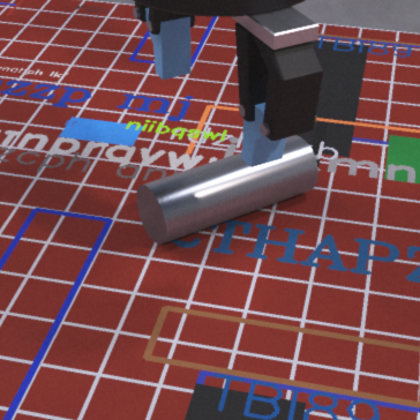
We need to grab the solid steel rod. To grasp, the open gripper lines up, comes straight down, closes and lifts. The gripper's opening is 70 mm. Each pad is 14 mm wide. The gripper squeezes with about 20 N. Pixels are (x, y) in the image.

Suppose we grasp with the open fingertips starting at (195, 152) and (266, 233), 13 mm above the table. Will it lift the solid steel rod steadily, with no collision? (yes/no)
yes
